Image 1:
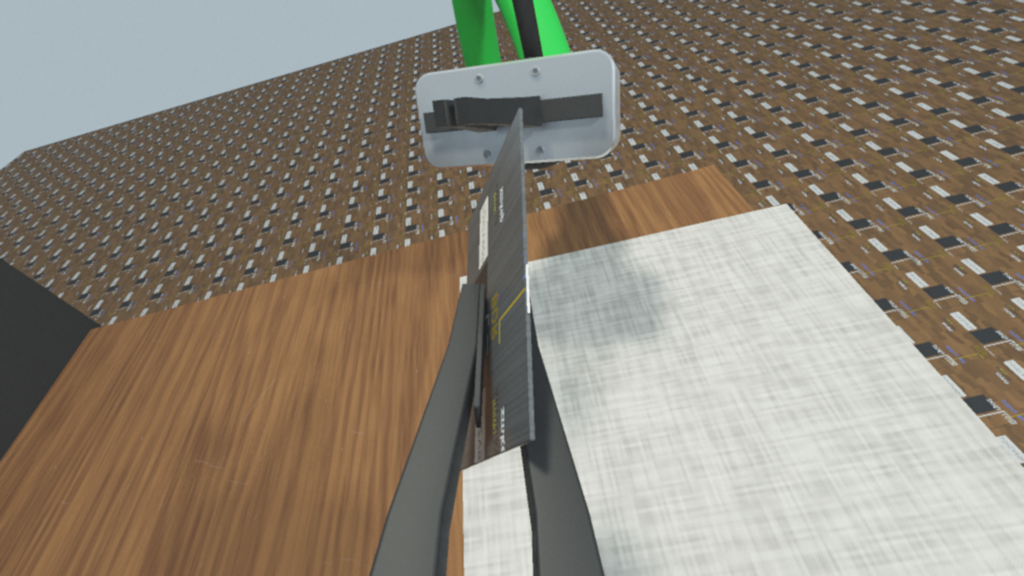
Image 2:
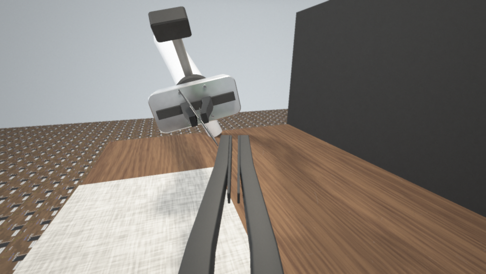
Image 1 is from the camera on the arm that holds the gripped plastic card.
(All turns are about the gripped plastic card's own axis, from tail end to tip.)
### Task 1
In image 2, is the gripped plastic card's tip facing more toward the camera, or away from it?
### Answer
Toward
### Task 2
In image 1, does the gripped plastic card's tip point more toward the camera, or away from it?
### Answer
Away
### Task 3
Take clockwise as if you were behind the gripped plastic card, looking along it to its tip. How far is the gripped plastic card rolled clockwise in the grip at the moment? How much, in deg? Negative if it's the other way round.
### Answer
19
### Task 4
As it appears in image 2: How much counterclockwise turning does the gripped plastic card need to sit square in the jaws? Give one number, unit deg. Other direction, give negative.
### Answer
-19
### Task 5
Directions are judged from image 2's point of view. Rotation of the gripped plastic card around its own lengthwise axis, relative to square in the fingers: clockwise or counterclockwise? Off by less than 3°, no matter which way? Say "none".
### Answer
Counterclockwise
